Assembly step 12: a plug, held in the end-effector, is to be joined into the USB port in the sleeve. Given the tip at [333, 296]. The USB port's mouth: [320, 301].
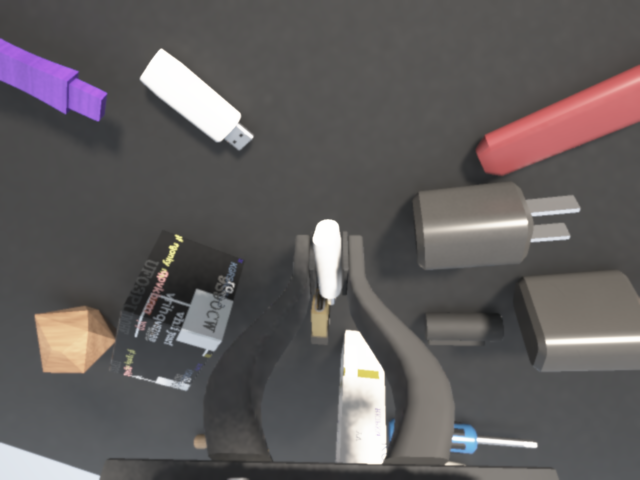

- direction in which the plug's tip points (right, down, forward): [0.09, 0.68, 0.73]
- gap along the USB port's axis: 4.0 mm
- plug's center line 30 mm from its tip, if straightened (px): [334, 243]
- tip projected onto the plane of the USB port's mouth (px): [333, 301]
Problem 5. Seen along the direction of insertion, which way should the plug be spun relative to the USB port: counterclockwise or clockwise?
It should be spun counterclockwise.
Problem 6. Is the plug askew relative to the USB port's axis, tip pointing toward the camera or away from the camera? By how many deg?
toward, 1°
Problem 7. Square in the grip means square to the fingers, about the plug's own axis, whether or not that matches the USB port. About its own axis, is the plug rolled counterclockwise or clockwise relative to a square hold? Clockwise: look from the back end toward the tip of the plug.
clockwise
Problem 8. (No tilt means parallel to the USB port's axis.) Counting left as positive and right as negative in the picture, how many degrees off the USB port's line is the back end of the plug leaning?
5°
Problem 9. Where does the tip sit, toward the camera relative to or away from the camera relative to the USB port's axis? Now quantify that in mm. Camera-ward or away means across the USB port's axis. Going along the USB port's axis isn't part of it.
toward, 0.3 mm
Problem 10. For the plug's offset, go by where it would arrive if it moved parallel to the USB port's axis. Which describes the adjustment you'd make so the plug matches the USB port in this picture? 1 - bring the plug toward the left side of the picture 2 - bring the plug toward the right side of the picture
1
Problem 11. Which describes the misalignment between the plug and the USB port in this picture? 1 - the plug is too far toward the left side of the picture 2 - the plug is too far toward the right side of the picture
2
